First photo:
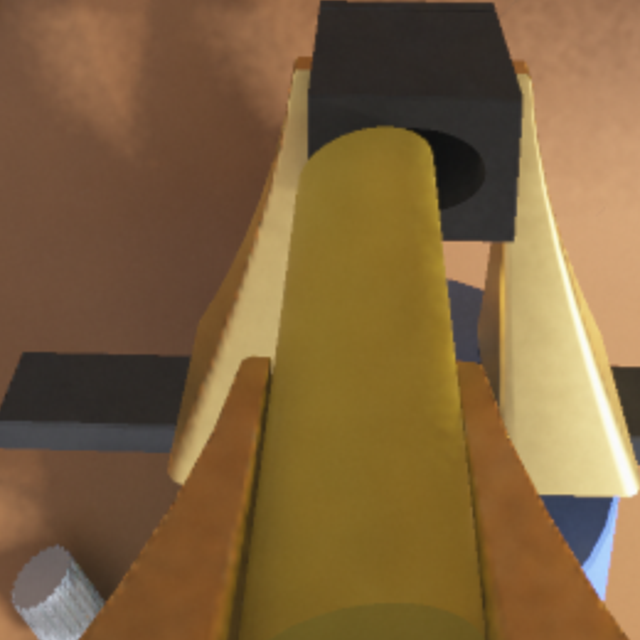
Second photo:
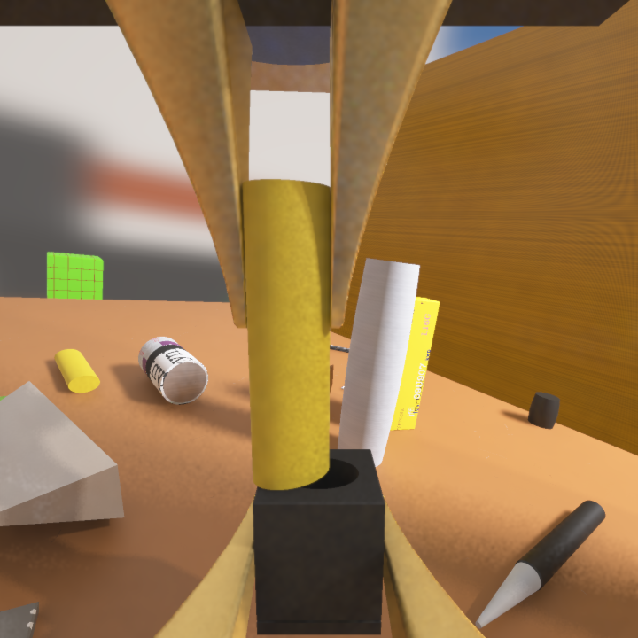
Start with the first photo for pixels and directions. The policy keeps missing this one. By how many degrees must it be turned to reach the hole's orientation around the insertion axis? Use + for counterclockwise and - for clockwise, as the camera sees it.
-25°
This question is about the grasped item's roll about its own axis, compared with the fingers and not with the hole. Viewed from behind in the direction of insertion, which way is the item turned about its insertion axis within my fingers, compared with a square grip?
Anticlockwise
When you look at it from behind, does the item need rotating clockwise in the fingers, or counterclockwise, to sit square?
clockwise
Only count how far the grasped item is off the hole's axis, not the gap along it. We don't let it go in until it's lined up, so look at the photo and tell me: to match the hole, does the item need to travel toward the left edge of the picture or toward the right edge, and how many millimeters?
Toward the right edge, 6 mm
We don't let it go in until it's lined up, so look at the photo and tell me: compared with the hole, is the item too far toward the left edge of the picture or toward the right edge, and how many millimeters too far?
Toward the left edge, 6 mm
